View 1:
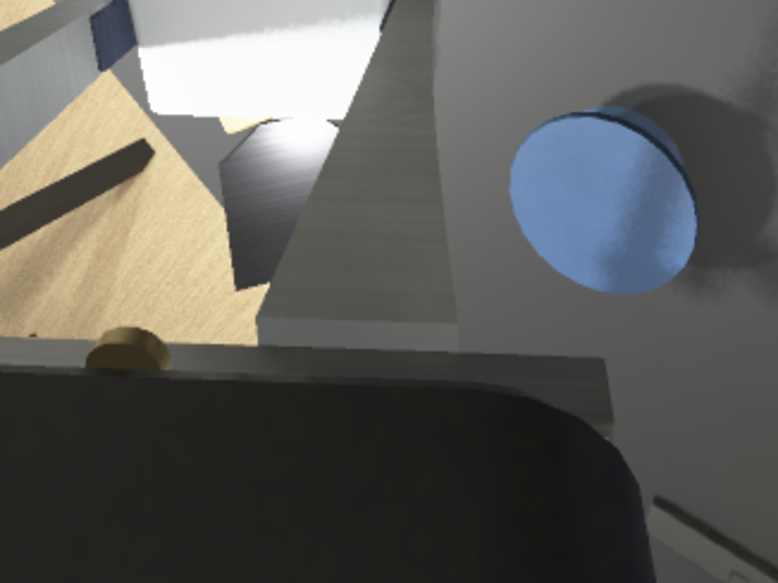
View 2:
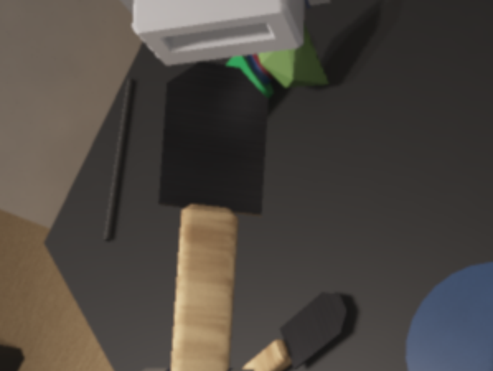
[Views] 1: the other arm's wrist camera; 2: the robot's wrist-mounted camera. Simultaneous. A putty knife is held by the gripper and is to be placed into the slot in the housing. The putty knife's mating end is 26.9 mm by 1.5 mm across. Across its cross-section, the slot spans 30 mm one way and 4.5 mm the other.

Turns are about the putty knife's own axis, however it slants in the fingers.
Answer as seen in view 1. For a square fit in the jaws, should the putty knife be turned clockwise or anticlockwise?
Clockwise
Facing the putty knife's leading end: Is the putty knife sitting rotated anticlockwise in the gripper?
Yes
